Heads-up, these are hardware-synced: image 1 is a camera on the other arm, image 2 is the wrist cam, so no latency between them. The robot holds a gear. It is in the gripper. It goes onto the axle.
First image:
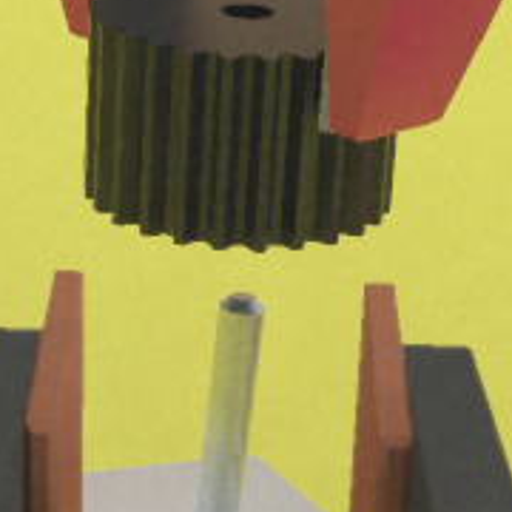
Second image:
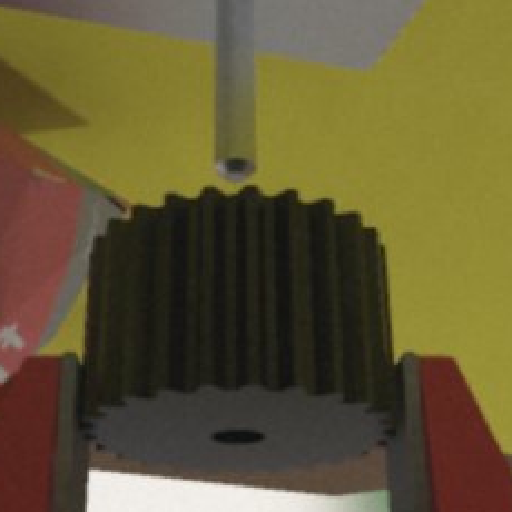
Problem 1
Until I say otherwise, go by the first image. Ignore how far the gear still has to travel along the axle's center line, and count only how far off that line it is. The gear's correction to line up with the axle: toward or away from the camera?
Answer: Away
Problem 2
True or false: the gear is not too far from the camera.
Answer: True
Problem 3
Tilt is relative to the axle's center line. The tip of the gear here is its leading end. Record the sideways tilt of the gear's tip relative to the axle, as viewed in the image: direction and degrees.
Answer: Right, 3°
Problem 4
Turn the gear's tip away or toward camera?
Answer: toward
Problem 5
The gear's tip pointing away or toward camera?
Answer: away
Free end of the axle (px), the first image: (243, 296)
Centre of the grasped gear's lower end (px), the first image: (237, 193)
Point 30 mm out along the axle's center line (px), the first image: (271, 67)
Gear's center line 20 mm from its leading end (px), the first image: (246, 38)
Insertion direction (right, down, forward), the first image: [-0.10, 0.94, 0.32]
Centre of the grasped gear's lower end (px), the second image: (237, 263)
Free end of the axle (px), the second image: (235, 177)
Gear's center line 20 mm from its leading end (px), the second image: (238, 410)
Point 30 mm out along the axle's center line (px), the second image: (237, 387)
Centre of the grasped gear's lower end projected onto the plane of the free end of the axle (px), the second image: (236, 166)
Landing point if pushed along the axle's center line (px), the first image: (224, 300)
